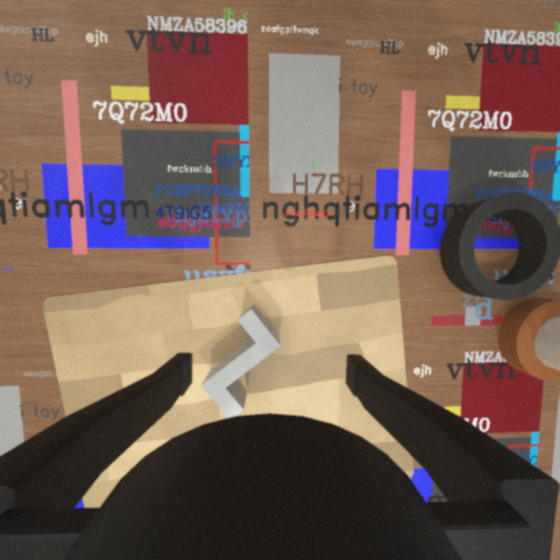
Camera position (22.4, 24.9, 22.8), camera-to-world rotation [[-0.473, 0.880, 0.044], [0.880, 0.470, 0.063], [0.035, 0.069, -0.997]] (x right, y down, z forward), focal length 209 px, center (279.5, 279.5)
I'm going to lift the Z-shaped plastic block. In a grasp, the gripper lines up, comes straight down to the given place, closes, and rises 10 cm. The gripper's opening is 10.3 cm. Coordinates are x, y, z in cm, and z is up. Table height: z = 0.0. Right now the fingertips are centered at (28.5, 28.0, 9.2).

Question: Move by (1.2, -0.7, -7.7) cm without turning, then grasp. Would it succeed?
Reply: Yes.

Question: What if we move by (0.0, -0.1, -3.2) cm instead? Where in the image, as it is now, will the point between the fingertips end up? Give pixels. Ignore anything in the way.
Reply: (270, 348)

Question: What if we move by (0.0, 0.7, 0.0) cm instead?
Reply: (280, 373)

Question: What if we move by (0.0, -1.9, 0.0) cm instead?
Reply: (245, 355)

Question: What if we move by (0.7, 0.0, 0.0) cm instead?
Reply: (265, 377)

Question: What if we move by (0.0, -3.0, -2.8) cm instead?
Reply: (237, 334)

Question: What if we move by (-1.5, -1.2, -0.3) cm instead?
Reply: (265, 338)

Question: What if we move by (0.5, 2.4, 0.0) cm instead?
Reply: (298, 389)

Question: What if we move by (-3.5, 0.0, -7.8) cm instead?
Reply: (287, 302)
